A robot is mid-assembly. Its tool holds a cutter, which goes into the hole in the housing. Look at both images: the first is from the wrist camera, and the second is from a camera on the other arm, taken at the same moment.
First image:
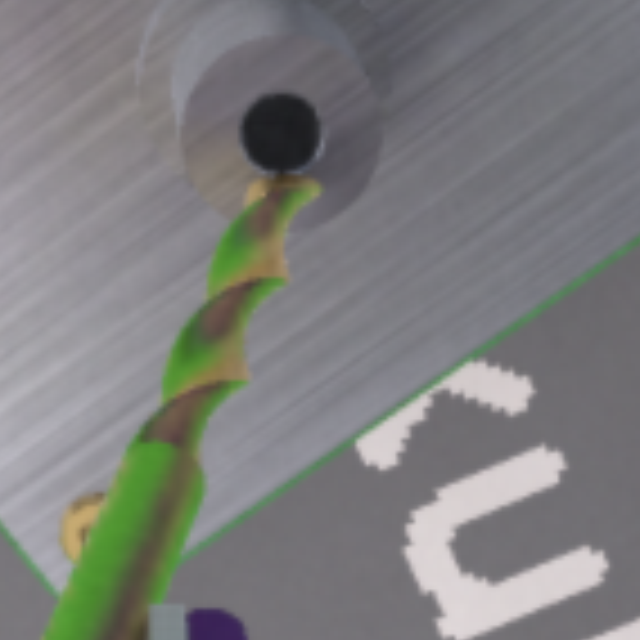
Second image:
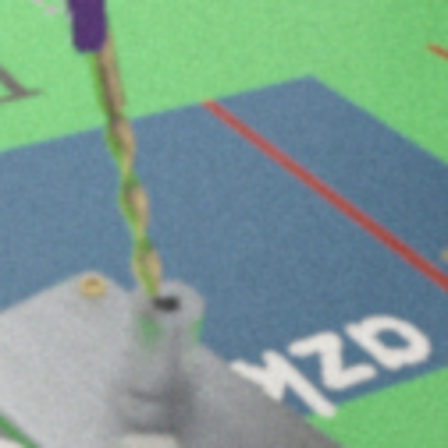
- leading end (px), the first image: (284,190)
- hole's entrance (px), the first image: (281,134)
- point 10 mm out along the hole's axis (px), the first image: (293,170)
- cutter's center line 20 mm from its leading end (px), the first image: (213,358)
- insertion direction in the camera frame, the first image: [-0.02, -0.33, 0.94]
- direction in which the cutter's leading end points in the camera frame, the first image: [0.23, -0.55, 0.81]
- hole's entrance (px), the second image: (167,302)
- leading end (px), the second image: (151,291)
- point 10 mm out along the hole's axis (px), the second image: (174,254)
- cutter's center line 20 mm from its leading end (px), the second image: (127,180)
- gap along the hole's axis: 2.2 mm
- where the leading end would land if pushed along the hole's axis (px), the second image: (149,302)
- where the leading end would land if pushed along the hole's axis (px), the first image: (281,182)
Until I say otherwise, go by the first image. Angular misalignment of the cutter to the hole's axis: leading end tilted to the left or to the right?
right
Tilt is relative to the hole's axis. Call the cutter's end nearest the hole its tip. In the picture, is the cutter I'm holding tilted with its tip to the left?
No
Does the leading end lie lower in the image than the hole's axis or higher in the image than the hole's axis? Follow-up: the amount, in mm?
lower, 2.8 mm
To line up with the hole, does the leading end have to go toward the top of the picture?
yes
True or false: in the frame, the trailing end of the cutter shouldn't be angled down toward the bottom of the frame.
True
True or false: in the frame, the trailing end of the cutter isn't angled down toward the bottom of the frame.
False
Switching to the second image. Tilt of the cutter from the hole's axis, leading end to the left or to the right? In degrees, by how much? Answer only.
right, 18 degrees
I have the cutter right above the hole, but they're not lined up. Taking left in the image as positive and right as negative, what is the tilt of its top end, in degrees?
18°
